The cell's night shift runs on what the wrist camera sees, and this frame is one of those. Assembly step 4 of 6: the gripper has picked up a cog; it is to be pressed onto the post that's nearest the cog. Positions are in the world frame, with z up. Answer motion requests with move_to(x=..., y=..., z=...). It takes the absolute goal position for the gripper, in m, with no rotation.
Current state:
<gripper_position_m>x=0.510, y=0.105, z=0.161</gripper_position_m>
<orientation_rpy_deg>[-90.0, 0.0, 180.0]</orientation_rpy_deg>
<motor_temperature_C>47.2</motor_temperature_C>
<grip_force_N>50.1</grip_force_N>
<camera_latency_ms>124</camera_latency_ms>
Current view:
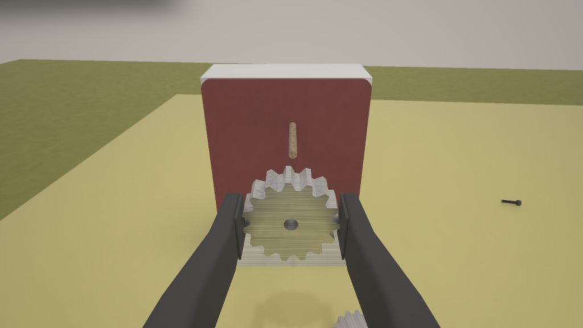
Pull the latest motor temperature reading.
47.2 C
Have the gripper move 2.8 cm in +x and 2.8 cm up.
move_to(x=0.538, y=0.105, z=0.189)
